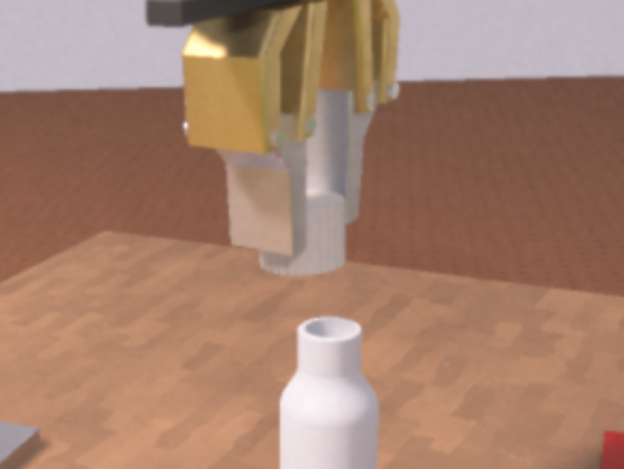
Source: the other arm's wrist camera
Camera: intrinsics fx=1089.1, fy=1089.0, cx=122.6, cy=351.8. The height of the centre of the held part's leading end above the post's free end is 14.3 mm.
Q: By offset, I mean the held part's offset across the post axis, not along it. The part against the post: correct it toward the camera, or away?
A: toward the camera

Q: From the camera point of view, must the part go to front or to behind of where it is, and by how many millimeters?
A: To front, 13.0 mm

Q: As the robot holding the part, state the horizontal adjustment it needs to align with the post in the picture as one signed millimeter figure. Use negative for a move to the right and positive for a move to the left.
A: -7.4 mm

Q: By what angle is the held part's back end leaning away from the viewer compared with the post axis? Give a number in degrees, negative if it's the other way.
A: 2

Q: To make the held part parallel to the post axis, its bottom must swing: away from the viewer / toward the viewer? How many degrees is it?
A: Away, 2°

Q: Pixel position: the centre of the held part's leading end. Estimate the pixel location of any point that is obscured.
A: (302, 262)

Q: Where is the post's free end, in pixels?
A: (329, 328)

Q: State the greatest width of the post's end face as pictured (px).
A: 63 px

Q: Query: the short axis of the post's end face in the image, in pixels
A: 23 px

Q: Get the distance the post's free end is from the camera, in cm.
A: 30.0 cm

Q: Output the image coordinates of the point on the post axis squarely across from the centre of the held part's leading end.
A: (330, 278)

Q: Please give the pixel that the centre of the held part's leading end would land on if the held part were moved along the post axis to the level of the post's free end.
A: (302, 310)
